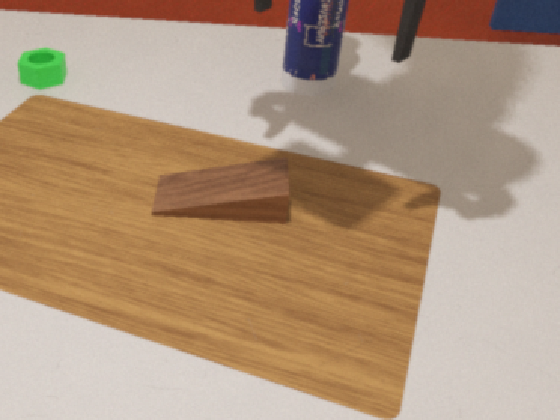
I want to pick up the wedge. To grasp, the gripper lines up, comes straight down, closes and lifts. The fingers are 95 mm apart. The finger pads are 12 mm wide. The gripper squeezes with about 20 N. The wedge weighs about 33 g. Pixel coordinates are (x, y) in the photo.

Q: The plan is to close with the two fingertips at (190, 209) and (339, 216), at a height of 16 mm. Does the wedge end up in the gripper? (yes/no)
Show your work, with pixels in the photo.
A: Way in: clear.
Between the pads: nothing. They close 3 mm to the side of it.
Answer: no
